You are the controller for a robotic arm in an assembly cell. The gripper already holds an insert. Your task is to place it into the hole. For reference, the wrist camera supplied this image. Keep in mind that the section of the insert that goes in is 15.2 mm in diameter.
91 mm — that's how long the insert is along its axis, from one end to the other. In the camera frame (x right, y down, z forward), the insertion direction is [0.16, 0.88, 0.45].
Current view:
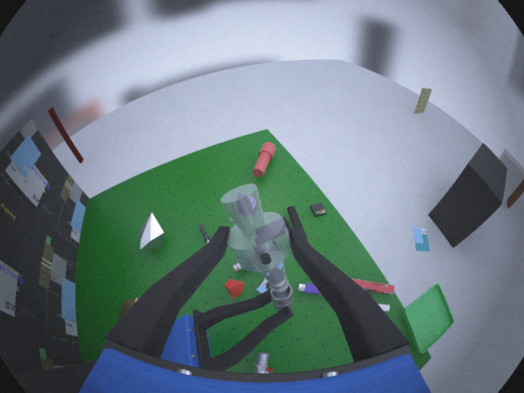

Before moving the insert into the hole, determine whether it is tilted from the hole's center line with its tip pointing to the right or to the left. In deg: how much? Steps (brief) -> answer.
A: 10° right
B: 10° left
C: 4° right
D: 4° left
Tip at [280, 285]
50 mm back along its center line: [260, 243]
If it were straight, that would be at [273, 243]
The difference has a component of 13.1 px to the left
At about 1.44 px/mm, that's 13.1 / 1.44 = 9.1 mm
Its tail end leans asin(9.1 / 50) = 10° that way, so its tip points to the right
Answer: A

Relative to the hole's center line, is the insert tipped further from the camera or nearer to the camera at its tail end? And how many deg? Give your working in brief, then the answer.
If it were straight, the insert would be seen about 36° from end-on
It's seen about 41° from end-on
Its tail end leans 41 - 36 = 5° further from the camera, so its tip points nearer to the camera
Answer: further, 5°

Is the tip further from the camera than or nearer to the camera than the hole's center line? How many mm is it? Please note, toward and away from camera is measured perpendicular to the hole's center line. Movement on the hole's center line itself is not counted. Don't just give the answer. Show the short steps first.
Tip at [280, 285], hole at [281, 290]
Gap along the axis ≈ 4.8 mm
Pushed straight in, it lands at [281, 288]
Its miss has a component of 1.5 px further from the camera
Scale that way ≈ 0.91 px/mm
Offset = 1.5 / 0.91 = 1.6 mm
Answer: further, 1.6 mm

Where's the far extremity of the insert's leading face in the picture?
[279, 279]

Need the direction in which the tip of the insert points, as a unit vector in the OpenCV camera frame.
[0.33, 0.86, 0.37]

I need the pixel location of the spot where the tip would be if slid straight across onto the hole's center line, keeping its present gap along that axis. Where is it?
[280, 287]
